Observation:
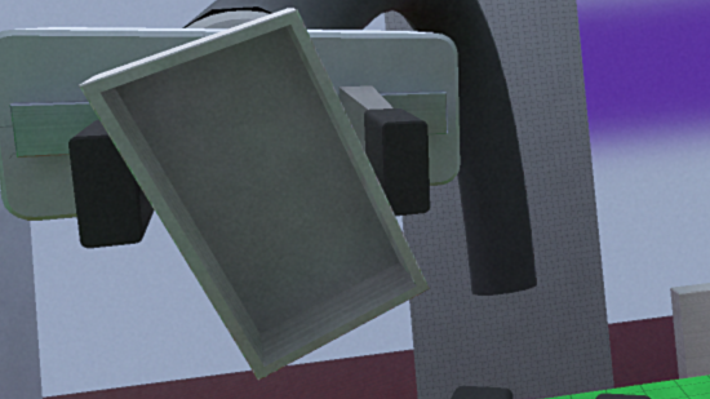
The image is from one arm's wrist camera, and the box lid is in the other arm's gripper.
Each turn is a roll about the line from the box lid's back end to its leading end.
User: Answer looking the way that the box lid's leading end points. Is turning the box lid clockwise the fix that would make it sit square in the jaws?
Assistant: No
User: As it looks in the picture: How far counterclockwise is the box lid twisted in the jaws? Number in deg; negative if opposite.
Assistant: 21.4
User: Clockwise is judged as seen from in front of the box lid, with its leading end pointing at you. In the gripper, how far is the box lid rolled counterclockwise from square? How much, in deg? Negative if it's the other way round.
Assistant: 21.4
